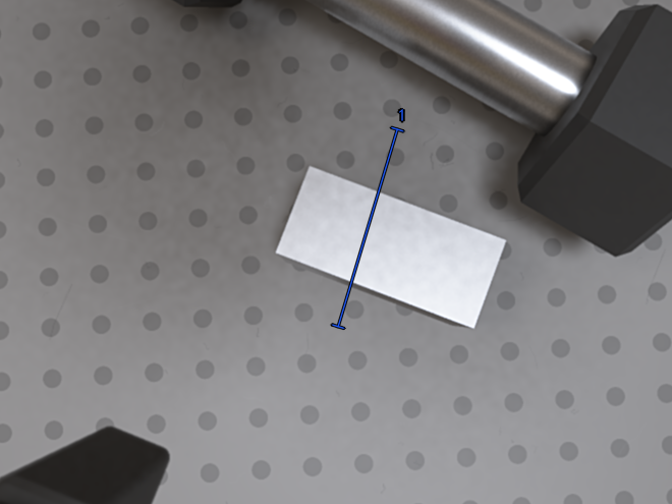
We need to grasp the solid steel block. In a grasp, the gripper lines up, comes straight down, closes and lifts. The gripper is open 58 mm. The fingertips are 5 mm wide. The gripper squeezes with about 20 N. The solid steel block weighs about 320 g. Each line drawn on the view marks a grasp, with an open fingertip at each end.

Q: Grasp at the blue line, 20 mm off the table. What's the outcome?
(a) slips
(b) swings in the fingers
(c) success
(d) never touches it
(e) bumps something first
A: c
